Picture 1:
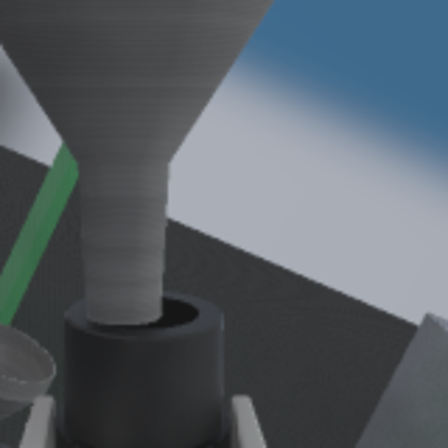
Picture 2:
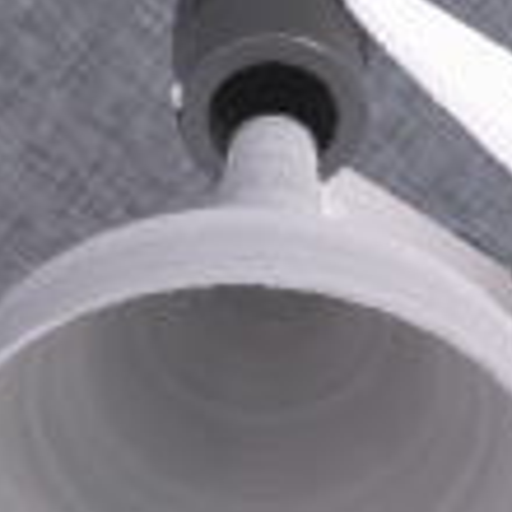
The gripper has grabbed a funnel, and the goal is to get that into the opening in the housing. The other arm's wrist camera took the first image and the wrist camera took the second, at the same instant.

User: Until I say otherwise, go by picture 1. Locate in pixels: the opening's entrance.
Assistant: [144, 311]
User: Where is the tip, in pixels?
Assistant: [123, 315]
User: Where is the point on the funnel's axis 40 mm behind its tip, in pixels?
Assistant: [123, 46]
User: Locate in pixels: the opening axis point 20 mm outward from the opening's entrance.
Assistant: [145, 182]
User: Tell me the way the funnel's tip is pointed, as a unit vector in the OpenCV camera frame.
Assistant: [0.00, 1.00, 0.04]
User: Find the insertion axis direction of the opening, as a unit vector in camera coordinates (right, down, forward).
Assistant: [-0.01, 0.99, 0.10]
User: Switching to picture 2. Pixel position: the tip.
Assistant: [272, 153]
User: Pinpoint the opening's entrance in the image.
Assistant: [272, 118]
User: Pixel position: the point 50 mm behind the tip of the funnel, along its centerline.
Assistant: [256, 414]
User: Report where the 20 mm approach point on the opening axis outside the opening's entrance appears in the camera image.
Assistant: [275, 210]
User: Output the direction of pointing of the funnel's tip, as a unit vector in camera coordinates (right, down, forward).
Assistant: [0.05, -0.41, 0.91]
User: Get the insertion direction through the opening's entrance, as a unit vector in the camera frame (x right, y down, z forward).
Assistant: [0.00, -0.45, 0.89]
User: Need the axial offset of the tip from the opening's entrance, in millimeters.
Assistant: 0.5 mm
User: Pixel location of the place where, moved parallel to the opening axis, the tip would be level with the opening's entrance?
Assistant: [272, 151]
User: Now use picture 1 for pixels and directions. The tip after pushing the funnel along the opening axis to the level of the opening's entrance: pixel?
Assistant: [123, 319]
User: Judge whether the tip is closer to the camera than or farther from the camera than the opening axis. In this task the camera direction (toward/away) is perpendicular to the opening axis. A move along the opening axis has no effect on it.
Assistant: closer
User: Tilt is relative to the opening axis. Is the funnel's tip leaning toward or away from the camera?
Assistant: It's leaning toward the camera.
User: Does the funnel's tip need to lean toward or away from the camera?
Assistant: It needs to lean away from the camera.
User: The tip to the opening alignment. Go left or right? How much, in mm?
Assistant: right, 3.1 mm
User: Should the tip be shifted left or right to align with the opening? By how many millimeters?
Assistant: right, 3.1 mm
